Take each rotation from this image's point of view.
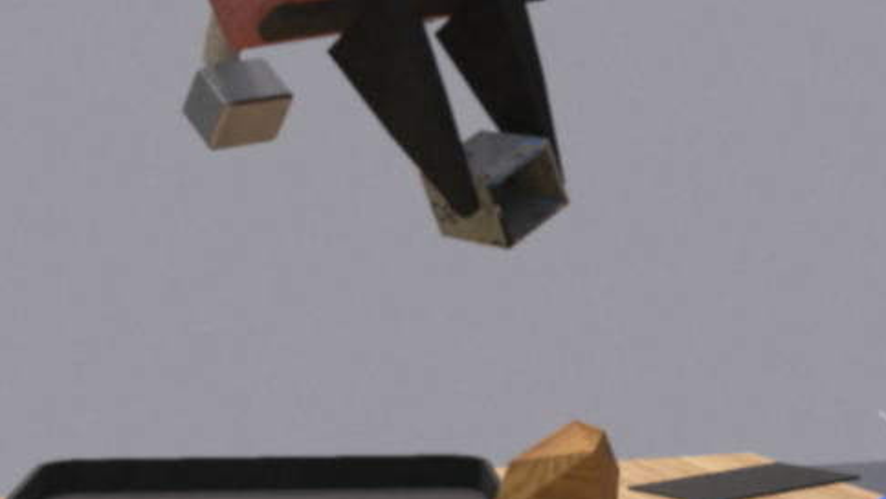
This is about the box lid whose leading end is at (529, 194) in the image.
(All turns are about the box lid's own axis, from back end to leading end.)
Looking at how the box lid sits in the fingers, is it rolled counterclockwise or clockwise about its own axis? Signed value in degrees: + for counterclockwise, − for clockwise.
+20
